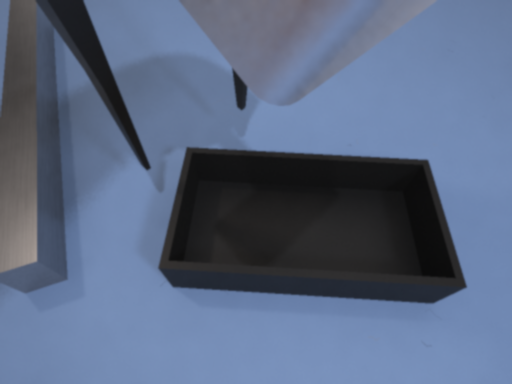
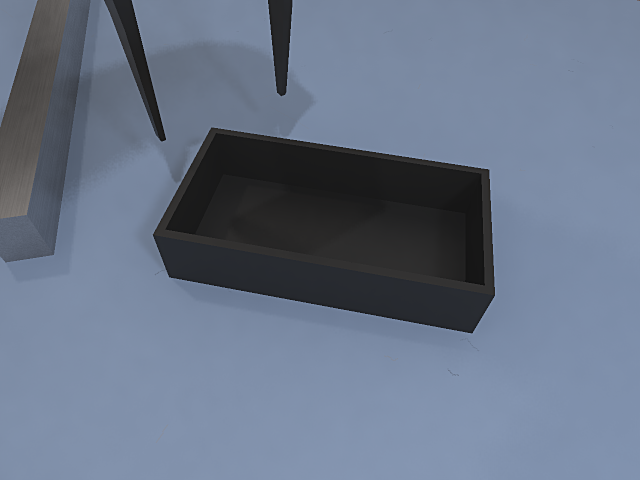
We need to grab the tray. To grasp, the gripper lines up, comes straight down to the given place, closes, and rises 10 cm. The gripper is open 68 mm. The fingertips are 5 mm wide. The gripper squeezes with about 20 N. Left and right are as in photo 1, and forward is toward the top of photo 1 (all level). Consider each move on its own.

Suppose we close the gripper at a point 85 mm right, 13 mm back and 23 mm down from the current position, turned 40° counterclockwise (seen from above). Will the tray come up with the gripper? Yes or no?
Yes

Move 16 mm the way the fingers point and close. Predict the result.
It slips out as the fingers close.

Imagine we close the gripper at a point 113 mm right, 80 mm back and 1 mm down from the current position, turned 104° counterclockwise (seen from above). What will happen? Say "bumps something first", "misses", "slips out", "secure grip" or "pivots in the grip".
misses

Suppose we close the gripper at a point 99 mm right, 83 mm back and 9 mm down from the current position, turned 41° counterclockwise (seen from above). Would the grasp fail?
No.

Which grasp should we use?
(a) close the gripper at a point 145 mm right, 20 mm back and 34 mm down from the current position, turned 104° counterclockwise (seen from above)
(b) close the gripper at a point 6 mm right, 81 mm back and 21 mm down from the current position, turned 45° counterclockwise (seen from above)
(b)
